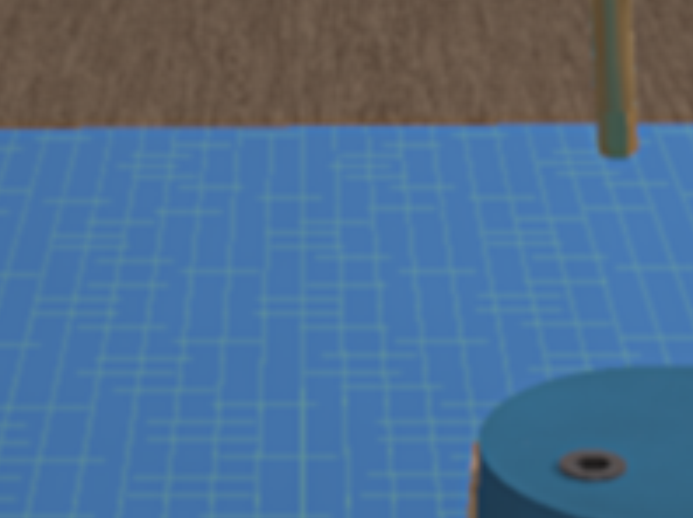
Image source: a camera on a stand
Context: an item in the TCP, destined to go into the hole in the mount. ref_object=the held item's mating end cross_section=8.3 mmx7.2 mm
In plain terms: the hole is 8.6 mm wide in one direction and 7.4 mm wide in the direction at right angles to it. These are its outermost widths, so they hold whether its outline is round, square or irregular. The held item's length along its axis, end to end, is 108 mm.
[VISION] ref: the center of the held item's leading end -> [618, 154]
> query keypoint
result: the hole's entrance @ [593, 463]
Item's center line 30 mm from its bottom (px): [610, 9]
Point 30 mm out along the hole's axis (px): [600, 335]
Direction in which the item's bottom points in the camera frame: [0.12, 0.84, 0.52]
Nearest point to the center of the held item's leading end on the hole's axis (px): [610, 152]
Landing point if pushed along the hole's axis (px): [600, 465]
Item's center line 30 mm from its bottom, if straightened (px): [626, 7]

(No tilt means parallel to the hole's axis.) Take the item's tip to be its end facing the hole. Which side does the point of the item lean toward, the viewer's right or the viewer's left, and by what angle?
The viewer's right, 6°

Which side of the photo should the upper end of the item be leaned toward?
The right.

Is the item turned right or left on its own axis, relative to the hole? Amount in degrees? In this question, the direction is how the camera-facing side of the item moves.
Can't tell exactly from this view: probably between 6 deg left and 35 deg right. A closer look or another angle would help.
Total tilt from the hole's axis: 6 deg
